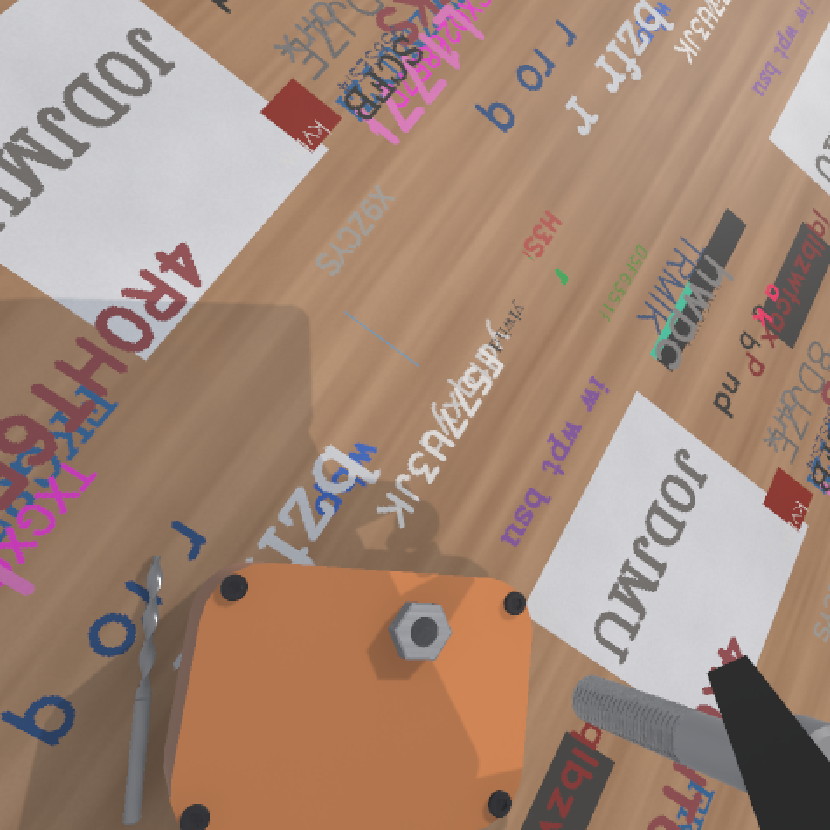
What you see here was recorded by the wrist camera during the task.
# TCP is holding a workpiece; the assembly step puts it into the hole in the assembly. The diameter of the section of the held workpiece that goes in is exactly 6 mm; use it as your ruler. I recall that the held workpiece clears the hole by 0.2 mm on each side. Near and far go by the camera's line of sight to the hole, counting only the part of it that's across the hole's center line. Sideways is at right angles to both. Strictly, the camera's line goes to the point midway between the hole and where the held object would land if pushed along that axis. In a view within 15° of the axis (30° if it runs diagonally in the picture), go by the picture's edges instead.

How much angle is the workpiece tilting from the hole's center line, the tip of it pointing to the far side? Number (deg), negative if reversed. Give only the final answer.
-4
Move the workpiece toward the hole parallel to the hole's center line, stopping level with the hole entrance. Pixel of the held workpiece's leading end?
(402, 639)
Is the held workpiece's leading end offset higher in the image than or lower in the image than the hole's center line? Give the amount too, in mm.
2.8 mm lower
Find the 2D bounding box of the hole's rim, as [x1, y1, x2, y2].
[410, 616, 438, 646]
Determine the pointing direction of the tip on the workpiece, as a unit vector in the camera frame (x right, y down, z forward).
[-0.50, 0.17, 0.85]
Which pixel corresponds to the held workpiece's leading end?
(589, 698)
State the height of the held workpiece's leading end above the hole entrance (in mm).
84.6
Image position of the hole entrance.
(424, 631)
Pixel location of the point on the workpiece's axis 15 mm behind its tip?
(657, 724)
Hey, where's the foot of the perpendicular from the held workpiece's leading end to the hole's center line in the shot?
(621, 683)
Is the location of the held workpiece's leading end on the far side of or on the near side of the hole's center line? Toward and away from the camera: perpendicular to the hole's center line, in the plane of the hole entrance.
near side
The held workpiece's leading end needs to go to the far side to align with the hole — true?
yes
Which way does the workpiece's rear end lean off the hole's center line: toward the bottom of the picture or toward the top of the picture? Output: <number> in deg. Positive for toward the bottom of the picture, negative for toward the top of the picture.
2
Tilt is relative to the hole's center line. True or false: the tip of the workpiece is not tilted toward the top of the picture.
False
